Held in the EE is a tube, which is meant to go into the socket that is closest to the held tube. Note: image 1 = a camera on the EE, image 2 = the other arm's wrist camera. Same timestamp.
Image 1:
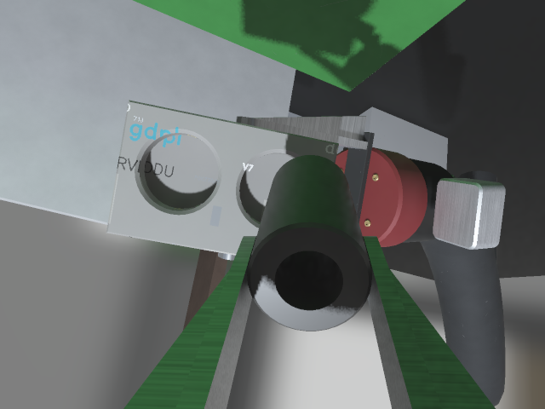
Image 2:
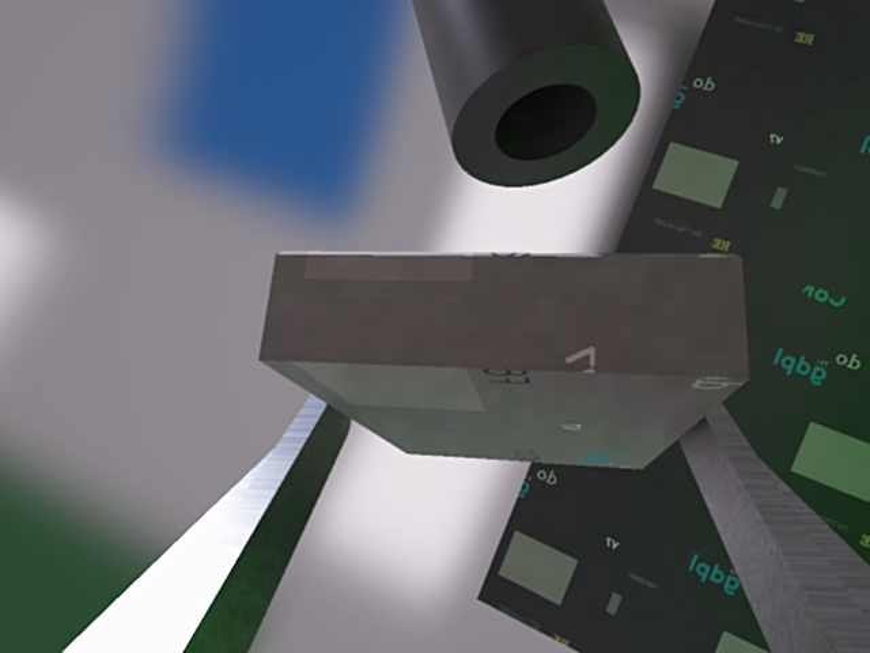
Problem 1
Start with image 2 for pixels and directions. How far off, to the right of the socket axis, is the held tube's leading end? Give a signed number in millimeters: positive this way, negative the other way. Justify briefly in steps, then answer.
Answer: Leading end at (545, 124), socket at (524, 311)
Gap along the axis ≈ 33.6 mm
Pushed straight in, it lands at (539, 290)
Its miss has a component of 14.6 px right
Scale that way ≈ 5.51 px/mm
Offset = 14.6 / 5.51 = 2.6 mm
=> 2.6
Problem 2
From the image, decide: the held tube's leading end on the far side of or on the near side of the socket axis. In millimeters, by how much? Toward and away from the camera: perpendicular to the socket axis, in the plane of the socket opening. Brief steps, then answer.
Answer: Leading end at (545, 124), socket at (524, 311)
Gap along the axis ≈ 33.6 mm
Pushed straight in, it lands at (539, 290)
Its miss has a component of 21.0 px to the near side
Scale that way ≈ 1.86 px/mm
Offset = 21.0 / 1.86 = 11.3 mm
=> 11.3 mm to the near side
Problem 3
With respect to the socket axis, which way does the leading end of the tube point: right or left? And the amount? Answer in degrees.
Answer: 17 degrees right
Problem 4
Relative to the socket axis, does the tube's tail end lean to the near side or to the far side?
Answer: far side
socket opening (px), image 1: (277, 191)
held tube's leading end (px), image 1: (309, 193)
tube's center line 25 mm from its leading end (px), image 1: (309, 212)
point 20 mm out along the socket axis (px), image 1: (281, 193)
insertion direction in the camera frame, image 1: [-0.09, -0.08, 0.99]
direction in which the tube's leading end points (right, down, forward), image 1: [0.09, -0.35, 0.93]
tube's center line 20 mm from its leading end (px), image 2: (519, 51)
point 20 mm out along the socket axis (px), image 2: (528, 216)
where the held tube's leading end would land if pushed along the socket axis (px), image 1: (298, 189)
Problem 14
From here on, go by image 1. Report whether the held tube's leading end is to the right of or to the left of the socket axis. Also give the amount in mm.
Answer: 11.6 mm right
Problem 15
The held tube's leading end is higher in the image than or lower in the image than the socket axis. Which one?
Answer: higher
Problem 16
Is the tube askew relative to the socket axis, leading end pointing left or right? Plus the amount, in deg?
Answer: 10 degrees right
